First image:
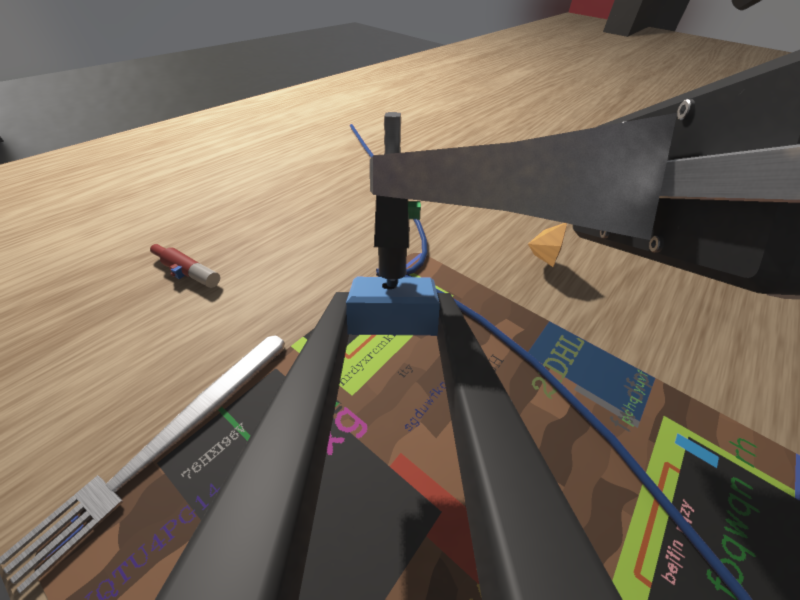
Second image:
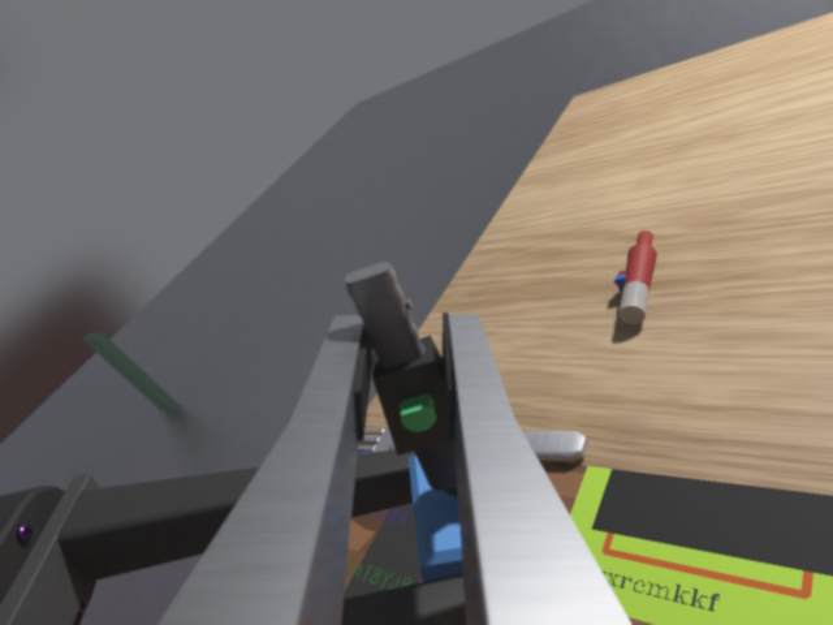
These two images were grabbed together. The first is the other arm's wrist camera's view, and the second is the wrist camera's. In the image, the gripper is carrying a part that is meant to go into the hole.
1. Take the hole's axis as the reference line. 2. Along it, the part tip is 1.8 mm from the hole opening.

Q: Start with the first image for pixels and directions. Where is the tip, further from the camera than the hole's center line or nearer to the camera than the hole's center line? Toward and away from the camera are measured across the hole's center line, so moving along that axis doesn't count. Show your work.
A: The first image: tip at [392, 283], hole at [389, 285]
The second image: tip at [456, 487], hole at [464, 487]
Let g be the gap along the axis, d the offset away from the first image's camera, and s the offset to the right in the first image
s ≈ 1.4 mm
In the first image it looks 1.0 mm out along the axis: 0.93 g + 0.37 d = 1.0
In the second image it looks -1.8 mm across the axis (right is positive): 1.0 d + 0.06 s = -1.8
Solving: g = 1.8 mm, d = -1.9 mm
Answer: Nearer
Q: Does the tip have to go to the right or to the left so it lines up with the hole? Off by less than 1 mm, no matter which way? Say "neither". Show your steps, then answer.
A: Tip at [392, 283], hole at [389, 285]
Gap along the axis ≈ 1.8 mm
Pushed straight in, it lands at [392, 287]
Its miss has a component of 3.4 px to the right
Scale that way ≈ 2.42 px/mm
Offset = 3.4 / 2.42 = 1.4 mm
Answer: Left
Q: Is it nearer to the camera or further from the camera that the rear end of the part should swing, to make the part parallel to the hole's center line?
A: Further
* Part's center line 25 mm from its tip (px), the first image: [392, 226]
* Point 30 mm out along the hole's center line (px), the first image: [389, 212]
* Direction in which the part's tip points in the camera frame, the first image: [-0.01, 0.82, 0.57]
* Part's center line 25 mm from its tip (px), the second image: [425, 411]
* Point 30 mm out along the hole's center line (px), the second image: [450, 391]
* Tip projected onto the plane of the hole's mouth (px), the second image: [457, 492]
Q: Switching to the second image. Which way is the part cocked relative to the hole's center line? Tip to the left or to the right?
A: Right
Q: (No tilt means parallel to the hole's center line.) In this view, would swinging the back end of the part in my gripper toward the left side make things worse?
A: Yes
